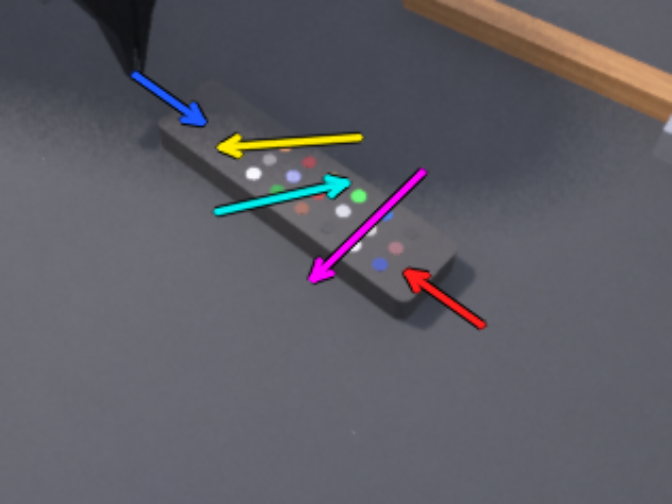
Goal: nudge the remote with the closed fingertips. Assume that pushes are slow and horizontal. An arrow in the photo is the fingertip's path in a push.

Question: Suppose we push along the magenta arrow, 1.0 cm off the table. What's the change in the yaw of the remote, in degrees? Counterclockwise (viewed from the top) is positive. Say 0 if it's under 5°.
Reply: -37
